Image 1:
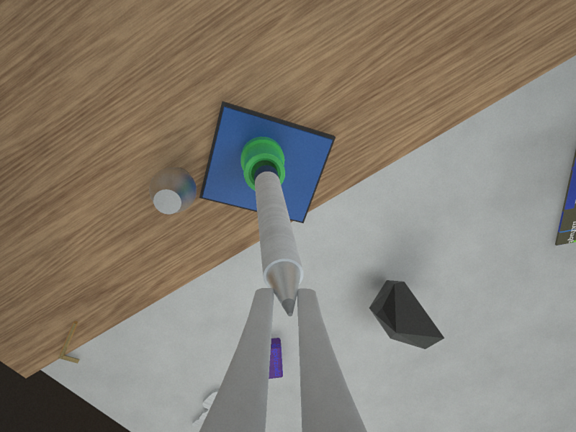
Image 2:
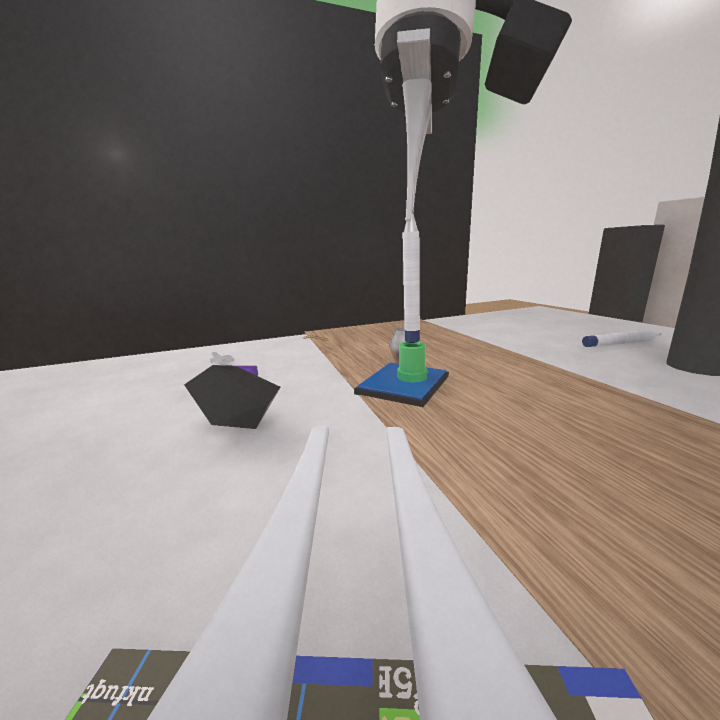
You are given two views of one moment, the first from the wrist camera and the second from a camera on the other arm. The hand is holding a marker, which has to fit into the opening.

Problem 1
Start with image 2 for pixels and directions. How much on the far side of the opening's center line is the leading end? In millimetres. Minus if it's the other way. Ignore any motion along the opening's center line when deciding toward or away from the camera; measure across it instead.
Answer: -1
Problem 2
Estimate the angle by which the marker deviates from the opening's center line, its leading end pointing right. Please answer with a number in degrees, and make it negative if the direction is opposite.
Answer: 1
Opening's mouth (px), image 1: (264, 173)
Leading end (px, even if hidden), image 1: (266, 176)
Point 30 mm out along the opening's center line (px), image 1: (267, 193)
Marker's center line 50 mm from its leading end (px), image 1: (273, 216)
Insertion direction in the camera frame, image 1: [-0.11, -0.43, 0.90]
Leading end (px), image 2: (412, 341)
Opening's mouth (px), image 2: (412, 344)
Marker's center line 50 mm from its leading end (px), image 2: (411, 285)
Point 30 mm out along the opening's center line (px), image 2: (412, 312)
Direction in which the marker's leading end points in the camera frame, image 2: [0.06, 0.95, 0.32]
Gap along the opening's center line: 3 mm
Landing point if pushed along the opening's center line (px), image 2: (412, 344)
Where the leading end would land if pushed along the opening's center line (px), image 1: (265, 174)
